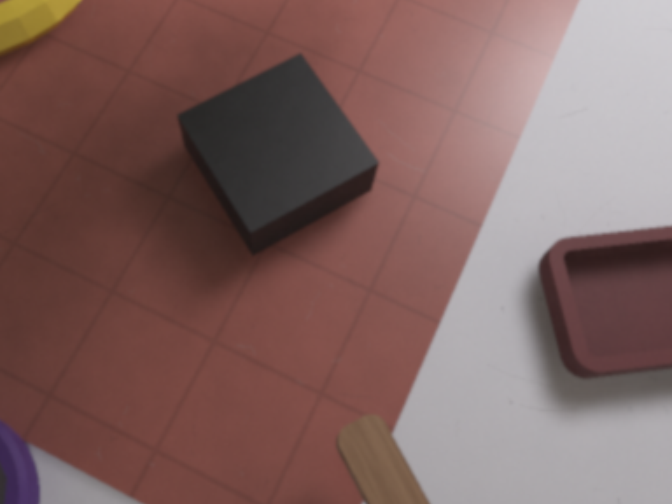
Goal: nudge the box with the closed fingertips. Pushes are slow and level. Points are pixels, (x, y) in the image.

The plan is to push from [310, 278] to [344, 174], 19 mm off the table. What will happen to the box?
It slides, and turns counterclockwise by about 25° (seen from above).

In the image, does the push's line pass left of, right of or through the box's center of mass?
Right of it

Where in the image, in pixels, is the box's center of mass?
[276, 153]

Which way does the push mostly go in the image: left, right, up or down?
up
